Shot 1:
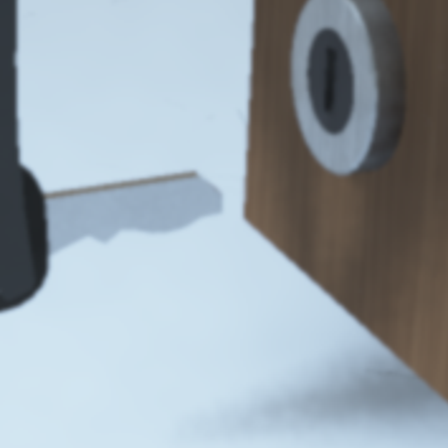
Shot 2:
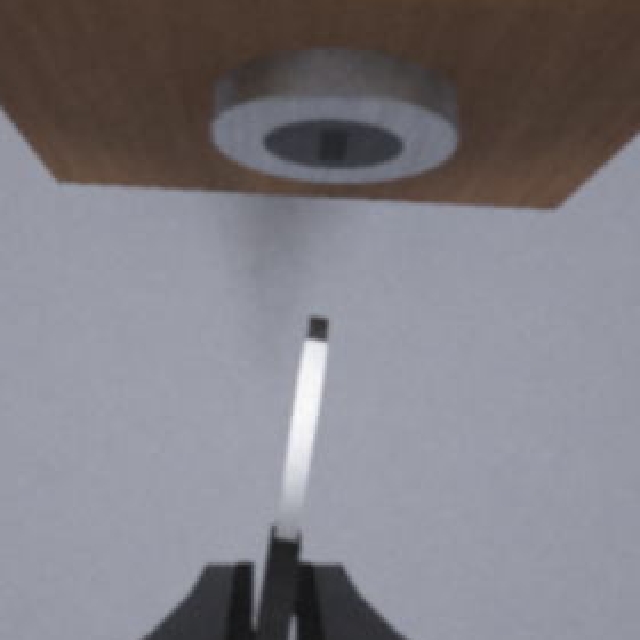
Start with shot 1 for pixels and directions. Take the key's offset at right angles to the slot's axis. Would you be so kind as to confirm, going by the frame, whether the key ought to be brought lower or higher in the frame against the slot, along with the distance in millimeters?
Higher, 14.3 mm
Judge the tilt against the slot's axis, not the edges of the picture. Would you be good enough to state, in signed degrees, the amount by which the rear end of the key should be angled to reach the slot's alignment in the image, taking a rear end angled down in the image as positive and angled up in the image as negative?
-2°
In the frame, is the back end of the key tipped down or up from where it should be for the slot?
down
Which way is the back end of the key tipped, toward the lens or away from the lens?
Away from the lens
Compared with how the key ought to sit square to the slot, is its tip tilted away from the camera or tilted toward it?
Toward it
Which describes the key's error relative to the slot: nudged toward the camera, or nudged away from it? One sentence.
It's nudged away from the camera.
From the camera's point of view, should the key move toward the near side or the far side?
Toward the near side.
